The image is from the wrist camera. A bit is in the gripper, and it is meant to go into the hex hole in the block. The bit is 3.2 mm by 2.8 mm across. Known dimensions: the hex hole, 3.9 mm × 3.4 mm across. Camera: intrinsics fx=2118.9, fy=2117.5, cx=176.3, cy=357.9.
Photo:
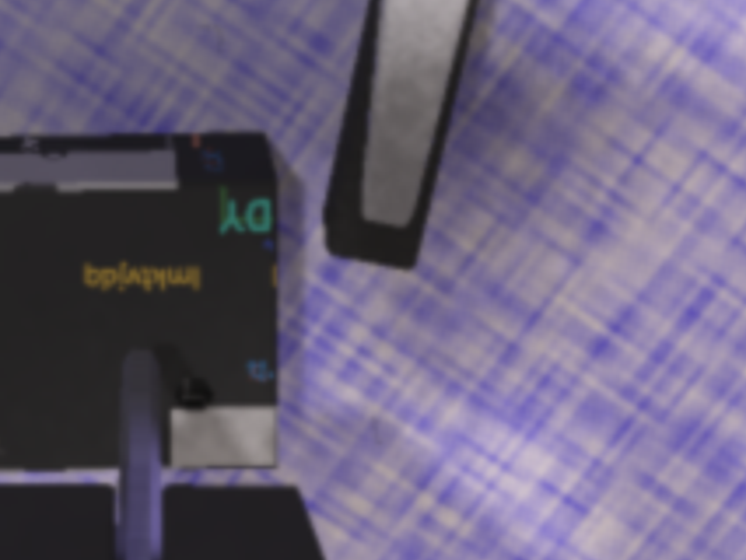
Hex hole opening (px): (194, 394)
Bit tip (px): (140, 363)
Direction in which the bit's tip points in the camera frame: [-0.01, -0.30, 0.95]
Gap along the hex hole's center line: 13.0 mm
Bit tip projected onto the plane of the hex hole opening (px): (140, 321)
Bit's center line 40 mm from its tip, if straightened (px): (140, 535)
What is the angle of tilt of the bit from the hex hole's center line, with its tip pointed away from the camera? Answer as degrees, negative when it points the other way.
0
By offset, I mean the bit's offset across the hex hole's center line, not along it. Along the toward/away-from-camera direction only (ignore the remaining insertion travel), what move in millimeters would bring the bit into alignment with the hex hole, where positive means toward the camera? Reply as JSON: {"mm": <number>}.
{"mm": -7.5}
